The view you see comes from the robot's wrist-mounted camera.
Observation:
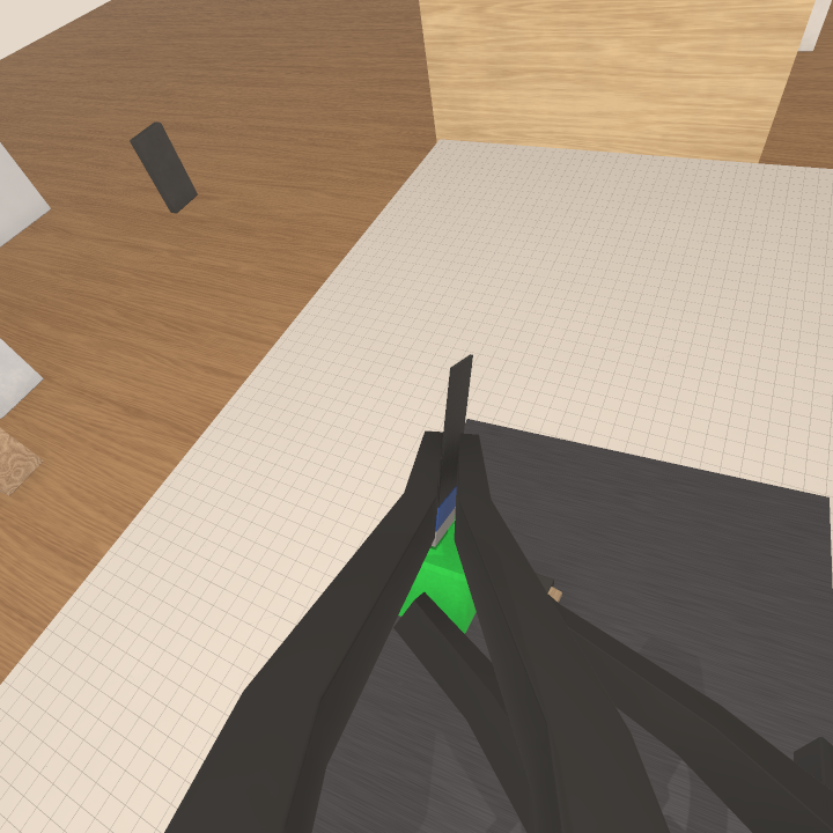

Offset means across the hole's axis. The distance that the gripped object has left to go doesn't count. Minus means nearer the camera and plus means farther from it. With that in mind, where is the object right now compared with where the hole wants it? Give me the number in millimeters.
-1.6 mm

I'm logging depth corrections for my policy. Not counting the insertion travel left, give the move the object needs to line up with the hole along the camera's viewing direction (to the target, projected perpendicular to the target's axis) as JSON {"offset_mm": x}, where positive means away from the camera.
{"offset_mm": 1.6}

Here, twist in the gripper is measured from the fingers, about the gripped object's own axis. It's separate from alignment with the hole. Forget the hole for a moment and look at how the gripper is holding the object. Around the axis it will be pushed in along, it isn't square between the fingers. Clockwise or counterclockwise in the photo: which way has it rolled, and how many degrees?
clockwise, 19 degrees

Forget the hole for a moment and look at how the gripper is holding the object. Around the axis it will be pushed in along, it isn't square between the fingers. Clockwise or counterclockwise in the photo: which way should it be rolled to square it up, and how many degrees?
counterclockwise, 19 degrees
